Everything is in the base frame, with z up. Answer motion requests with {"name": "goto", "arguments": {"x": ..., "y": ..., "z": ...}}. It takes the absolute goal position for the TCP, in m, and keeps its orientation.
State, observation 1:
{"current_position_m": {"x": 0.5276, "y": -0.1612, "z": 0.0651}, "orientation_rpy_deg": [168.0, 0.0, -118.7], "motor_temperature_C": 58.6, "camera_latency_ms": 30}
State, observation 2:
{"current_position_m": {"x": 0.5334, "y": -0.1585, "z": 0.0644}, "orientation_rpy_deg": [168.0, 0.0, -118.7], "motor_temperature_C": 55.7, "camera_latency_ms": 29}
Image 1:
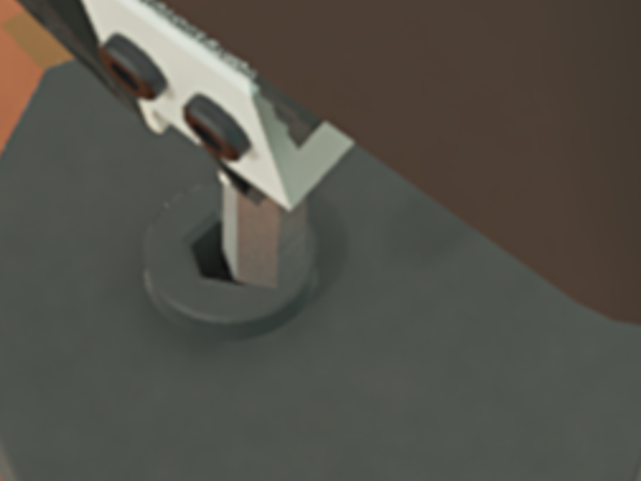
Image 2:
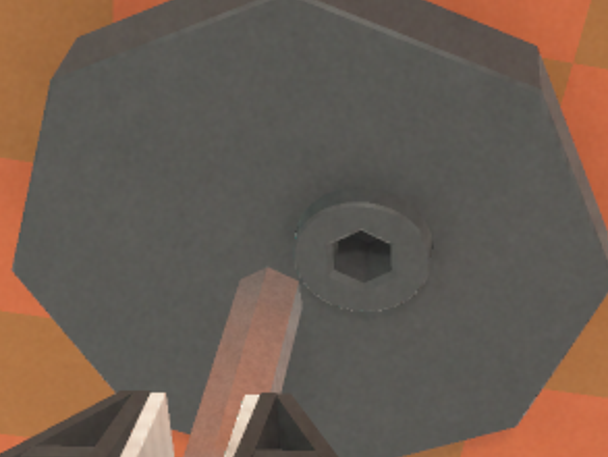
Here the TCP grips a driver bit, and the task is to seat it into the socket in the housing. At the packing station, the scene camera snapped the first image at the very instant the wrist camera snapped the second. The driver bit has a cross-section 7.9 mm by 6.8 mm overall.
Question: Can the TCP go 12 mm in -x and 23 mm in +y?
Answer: {"name": "goto", "arguments": {"x": 0.5214, "y": -0.1355, "z": 0.0644}}
